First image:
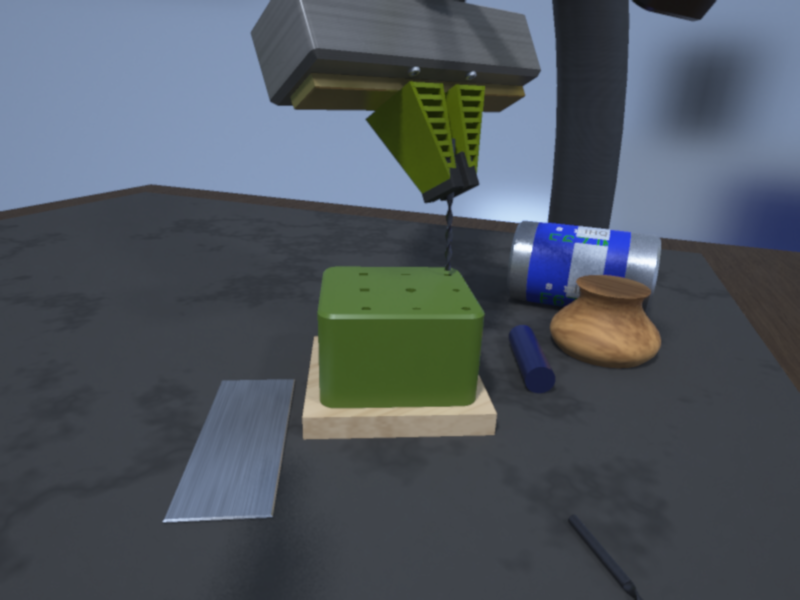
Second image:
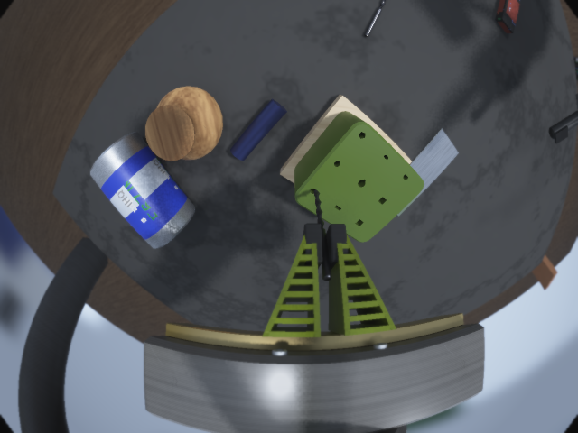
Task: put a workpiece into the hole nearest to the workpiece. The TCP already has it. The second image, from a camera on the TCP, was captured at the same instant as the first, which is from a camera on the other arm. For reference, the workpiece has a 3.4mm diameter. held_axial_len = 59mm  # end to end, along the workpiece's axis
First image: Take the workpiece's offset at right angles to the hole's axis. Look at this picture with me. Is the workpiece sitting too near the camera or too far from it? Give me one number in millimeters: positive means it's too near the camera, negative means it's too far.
+2 mm

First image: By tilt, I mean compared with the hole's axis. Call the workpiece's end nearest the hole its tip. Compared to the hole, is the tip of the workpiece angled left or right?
Right.

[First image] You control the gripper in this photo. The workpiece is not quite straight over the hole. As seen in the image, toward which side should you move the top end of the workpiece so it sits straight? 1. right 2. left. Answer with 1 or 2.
1

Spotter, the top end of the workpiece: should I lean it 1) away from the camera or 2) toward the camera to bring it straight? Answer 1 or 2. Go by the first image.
2

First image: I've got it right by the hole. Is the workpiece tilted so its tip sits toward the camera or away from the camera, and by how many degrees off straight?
Tip toward the camera, 3°
